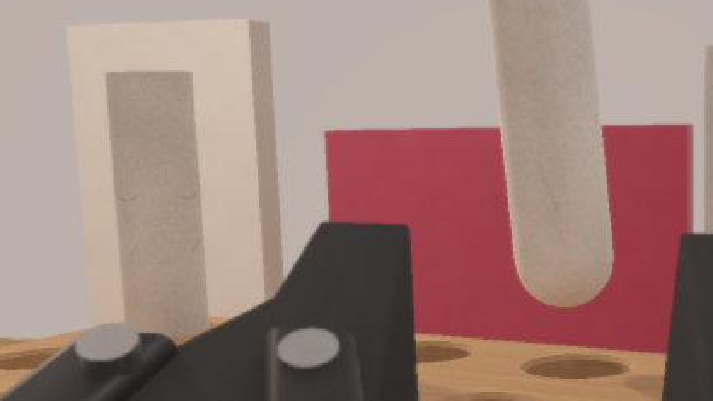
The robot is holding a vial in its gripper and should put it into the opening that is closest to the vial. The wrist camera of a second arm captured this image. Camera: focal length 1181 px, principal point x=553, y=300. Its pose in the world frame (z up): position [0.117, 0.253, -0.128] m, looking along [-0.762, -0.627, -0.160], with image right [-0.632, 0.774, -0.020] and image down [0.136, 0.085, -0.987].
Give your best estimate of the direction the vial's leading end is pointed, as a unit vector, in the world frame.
[-0.08, 0.03, -1.00]
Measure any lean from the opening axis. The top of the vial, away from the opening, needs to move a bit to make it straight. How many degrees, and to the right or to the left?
5° to the right
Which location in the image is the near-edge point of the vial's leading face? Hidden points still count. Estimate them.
x=568, y=307
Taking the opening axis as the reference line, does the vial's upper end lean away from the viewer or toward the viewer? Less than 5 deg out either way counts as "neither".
neither
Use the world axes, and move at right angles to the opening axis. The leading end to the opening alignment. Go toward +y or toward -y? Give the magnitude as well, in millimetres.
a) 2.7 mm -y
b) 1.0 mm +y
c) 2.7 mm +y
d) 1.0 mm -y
c
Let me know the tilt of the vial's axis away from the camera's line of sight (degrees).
78 deg
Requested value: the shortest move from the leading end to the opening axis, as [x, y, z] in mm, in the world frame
[1.1, 2.7, 0.0]
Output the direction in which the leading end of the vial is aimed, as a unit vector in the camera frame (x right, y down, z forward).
[0.10, 0.97, 0.20]
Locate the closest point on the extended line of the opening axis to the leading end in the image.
x=577, y=307
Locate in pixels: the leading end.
x=568, y=305
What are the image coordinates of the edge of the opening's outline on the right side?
x=630, y=364
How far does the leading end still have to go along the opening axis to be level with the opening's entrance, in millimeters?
9.9 mm
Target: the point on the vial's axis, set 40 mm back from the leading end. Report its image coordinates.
x=545, y=66
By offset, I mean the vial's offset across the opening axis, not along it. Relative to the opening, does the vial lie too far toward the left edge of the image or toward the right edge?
It lies too far toward the left edge.
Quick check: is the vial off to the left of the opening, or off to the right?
It's off to the left.
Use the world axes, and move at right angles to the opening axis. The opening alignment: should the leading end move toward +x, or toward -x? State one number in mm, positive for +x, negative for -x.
+1.1
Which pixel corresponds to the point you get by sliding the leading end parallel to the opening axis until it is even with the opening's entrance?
x=569, y=362
